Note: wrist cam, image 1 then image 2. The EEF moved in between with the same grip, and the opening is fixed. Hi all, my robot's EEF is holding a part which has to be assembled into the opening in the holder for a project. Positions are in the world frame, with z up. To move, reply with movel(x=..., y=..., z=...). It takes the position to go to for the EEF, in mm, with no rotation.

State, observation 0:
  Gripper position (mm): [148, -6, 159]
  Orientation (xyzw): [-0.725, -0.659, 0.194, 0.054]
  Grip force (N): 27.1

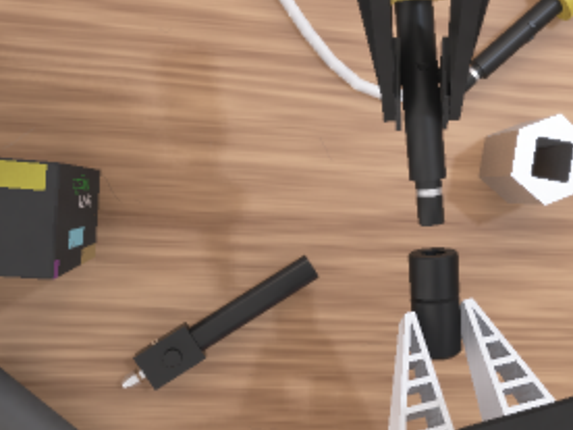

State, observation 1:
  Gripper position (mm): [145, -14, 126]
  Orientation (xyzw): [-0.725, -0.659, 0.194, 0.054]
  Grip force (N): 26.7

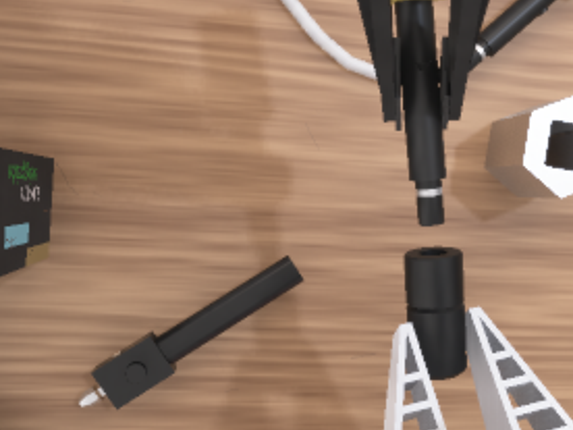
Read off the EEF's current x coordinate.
145 mm
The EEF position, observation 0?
[148, -6, 159]
